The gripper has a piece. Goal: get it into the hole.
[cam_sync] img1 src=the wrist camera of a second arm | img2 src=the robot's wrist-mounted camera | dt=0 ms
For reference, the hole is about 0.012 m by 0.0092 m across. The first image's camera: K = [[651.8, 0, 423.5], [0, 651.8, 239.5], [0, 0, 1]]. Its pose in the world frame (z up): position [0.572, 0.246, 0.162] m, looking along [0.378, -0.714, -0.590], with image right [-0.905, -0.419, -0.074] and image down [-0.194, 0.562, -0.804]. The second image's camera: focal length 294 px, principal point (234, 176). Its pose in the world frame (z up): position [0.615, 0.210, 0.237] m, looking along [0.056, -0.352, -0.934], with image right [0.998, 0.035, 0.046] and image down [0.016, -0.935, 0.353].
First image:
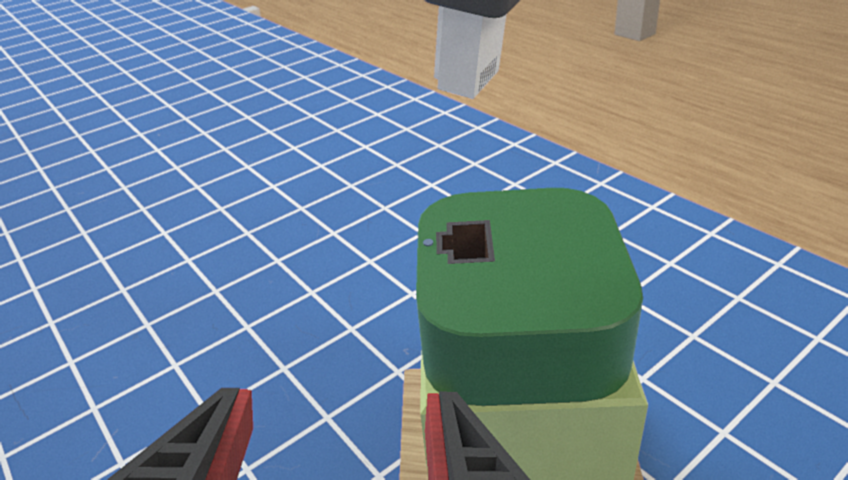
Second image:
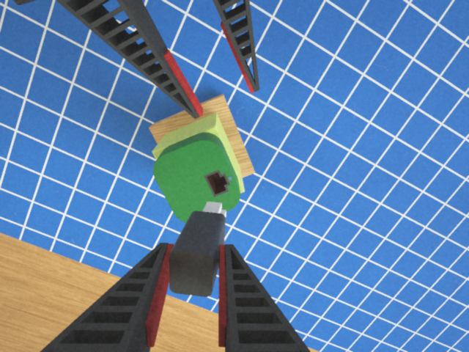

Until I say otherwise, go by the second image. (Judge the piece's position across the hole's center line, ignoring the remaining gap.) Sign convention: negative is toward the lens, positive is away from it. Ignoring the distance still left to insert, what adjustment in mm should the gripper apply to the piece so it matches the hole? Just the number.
-0.9
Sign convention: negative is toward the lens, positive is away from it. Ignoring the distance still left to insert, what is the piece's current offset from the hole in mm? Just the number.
0.9
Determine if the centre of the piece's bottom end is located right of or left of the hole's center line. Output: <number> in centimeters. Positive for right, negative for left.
-0.07
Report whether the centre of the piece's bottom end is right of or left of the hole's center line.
left
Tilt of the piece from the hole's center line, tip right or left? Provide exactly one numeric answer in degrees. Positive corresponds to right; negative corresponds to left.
8.7
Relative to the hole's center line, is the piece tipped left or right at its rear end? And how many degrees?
left, 8.7 deg
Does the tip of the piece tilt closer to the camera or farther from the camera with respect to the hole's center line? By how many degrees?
farther, 1.5 deg
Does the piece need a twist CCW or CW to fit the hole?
It needs a 25.4° twist CCW.
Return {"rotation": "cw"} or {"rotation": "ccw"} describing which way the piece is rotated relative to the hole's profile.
{"rotation": "cw"}
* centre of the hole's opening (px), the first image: (469, 241)
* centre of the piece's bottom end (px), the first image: (468, 80)
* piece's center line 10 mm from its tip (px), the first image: (474, 25)
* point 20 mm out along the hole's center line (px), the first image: (466, 154)
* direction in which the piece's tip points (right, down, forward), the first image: [-0.05, 0.75, 0.66]
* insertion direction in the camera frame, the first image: [0.07, 0.80, 0.59]
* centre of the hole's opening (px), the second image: (216, 183)
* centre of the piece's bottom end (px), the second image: (214, 213)
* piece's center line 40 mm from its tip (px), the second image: (193, 266)
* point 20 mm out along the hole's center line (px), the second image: (216, 198)
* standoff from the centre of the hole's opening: 3.43 cm
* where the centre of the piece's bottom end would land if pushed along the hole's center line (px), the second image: (215, 185)
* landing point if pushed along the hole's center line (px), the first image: (474, 239)
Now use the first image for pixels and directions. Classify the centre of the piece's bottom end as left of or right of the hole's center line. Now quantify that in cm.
right, 0.10 cm
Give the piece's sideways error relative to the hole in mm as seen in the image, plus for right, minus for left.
+1.0 mm
